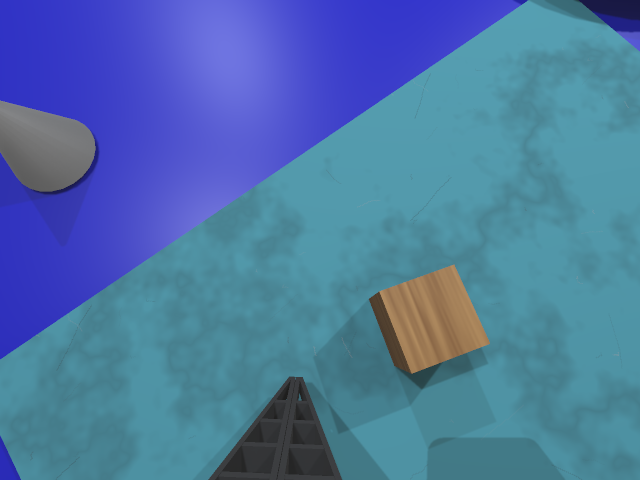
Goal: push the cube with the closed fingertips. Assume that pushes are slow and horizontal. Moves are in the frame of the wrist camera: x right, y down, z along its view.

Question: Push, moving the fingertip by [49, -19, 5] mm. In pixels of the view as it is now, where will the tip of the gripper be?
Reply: [409, 335]

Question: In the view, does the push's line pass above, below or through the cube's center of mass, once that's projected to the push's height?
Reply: Below it

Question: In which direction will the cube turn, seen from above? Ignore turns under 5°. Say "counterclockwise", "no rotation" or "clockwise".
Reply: counterclockwise

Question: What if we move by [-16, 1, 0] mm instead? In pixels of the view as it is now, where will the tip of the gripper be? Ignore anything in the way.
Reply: [256, 385]

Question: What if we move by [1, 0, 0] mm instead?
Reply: [298, 382]
